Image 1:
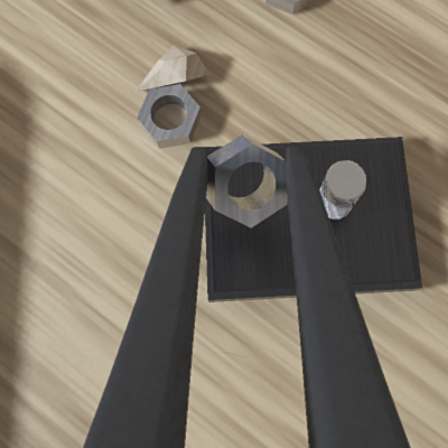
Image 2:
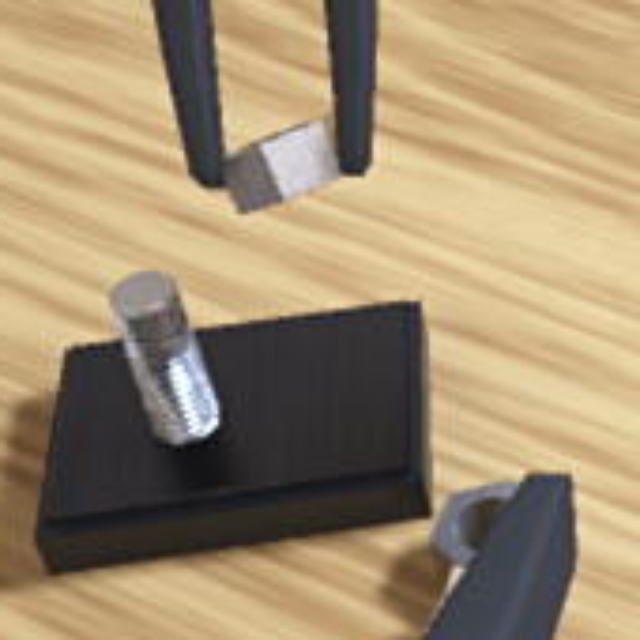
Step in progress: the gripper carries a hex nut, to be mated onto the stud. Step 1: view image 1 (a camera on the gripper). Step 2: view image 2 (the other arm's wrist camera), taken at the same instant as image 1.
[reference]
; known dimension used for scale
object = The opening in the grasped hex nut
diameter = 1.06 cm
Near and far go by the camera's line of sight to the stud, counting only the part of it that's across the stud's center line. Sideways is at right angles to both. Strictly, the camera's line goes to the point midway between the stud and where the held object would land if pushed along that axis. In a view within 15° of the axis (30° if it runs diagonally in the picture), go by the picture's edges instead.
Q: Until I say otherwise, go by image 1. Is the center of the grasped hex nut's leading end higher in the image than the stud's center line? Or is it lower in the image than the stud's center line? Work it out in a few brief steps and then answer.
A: Leading end at (241, 174), stud at (346, 179)
Gap along the axis ≈ 14.2 mm
Pushed straight on, it lands at (241, 187)
Its miss has a component of 8.2 px down in the image
Scale that way ≈ 4.13 px/mm
Offset = 8.2 / 4.13 = 2.0 mm
Answer: Lower

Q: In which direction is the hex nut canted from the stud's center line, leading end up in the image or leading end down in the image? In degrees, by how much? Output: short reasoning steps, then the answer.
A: Leading end at (241, 174)
10 mm back along its center line: (253, 188)
If it were straight, that would be at (240, 163)
The difference has a component of 22.8 px down in the image
At about 4.71 px/mm, that's 22.8 / 4.71 = 4.8 mm
Its top leans asin(4.8 / 10) = 29° that way, so its leading end points up in the image
Answer: Up, 29°

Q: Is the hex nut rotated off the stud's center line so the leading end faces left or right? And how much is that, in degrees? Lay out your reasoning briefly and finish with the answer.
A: Leading end at (241, 174)
10 mm back along its center line: (253, 188)
If it were straight, that would be at (240, 163)
The difference has a component of 13.0 px right
At about 4.77 px/mm, that's 13.0 / 4.77 = 2.7 mm
Its top leans asin(2.7 / 10) = 16° that way, so its leading end points left
Answer: Left, 16°

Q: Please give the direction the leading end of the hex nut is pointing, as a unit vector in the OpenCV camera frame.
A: [-0.27, -0.15, 0.95]

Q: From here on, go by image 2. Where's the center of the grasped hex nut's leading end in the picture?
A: (298, 190)

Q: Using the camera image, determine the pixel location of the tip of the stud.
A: (142, 290)

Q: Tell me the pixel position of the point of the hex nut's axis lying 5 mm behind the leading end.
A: (284, 159)

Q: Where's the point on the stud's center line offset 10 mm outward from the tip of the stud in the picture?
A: (124, 239)

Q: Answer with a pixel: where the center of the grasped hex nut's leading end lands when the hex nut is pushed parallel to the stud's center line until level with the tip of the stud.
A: (318, 264)
